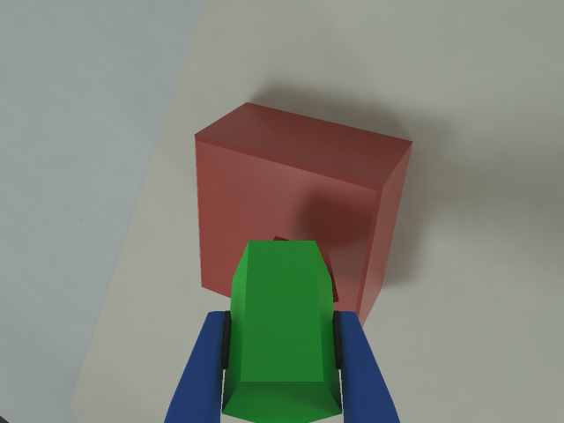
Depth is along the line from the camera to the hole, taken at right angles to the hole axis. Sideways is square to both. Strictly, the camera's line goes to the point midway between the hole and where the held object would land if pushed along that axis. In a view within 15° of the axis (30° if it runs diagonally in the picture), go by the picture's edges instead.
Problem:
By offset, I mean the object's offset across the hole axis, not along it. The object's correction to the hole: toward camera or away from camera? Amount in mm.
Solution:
Away from camera, 14.7 mm.

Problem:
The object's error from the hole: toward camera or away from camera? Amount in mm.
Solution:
Toward camera, 14.7 mm.

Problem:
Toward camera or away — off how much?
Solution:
14.7 mm toward the camera.

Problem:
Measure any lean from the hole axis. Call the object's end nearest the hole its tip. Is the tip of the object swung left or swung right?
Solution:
It's swung left.

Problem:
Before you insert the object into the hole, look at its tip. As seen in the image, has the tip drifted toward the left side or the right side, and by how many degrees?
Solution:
The left side, 30 degrees

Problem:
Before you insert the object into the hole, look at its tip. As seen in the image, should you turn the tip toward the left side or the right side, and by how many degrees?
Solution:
The right side, 30 degrees

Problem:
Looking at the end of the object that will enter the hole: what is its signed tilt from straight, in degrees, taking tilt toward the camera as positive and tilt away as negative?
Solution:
2°

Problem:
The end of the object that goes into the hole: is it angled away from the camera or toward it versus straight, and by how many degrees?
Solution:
Toward the camera, 2°
